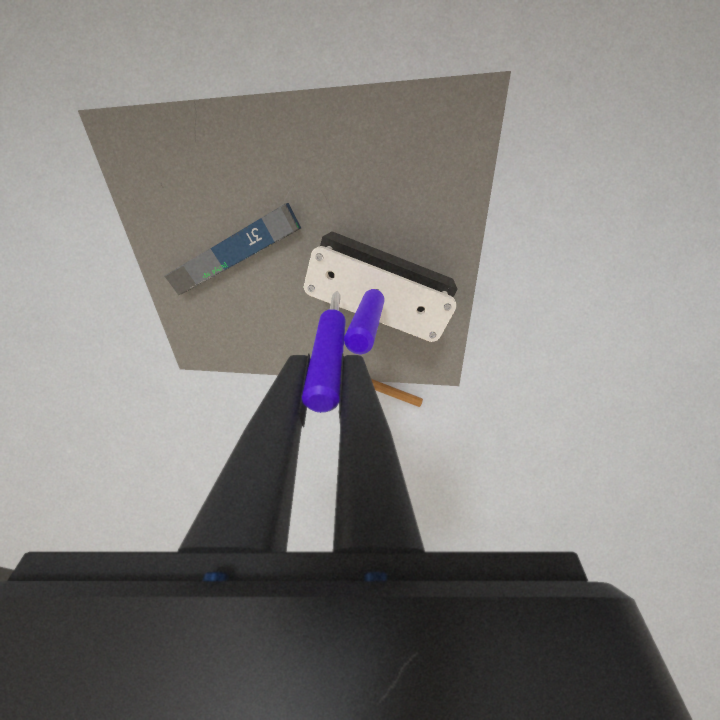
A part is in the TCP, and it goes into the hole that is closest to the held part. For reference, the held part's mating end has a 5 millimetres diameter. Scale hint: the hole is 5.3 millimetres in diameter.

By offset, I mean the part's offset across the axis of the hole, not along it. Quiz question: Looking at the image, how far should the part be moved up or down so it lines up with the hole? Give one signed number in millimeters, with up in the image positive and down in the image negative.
+5.8 mm

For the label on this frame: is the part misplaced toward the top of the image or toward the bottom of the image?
Bottom

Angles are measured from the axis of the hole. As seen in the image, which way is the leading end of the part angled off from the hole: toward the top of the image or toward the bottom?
top

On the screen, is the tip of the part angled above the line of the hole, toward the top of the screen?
Yes

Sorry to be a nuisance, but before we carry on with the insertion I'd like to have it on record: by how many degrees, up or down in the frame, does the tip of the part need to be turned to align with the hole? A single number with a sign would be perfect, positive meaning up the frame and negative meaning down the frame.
-7°

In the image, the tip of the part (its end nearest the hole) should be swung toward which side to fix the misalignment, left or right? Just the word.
right

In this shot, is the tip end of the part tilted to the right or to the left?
It's tilted to the left.

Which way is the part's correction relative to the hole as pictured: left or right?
Left

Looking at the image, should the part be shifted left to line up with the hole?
Yes

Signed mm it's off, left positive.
-6.7 mm
